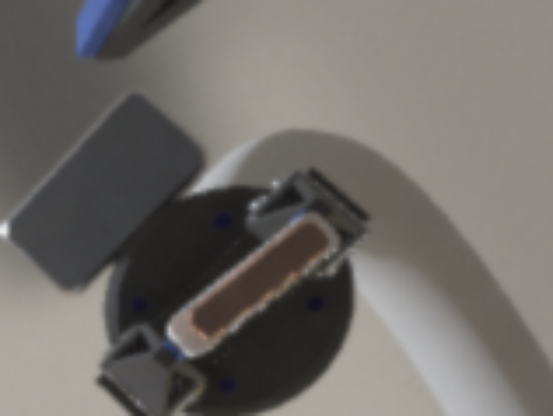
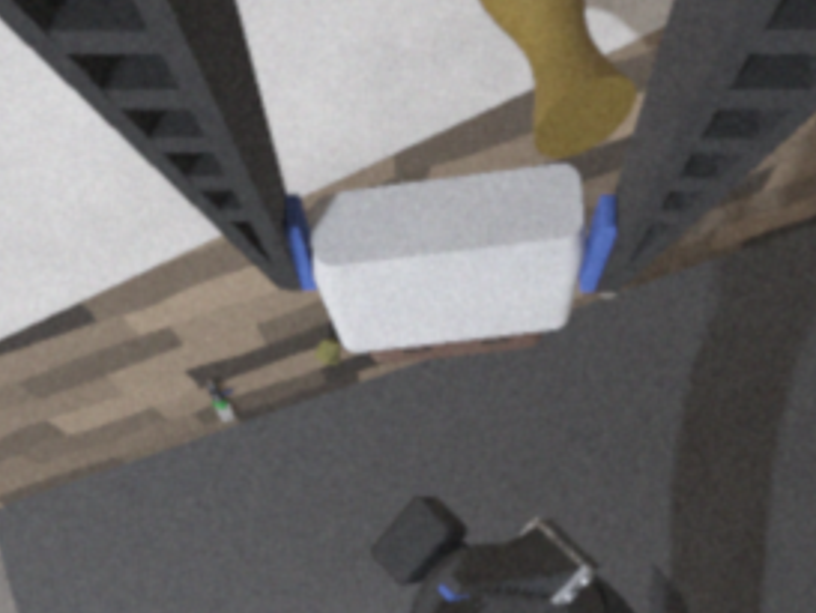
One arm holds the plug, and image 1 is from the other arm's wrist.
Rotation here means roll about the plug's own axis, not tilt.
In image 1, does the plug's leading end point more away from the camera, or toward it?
toward

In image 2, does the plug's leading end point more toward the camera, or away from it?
away

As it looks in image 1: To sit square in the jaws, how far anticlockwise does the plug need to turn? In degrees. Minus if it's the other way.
+6
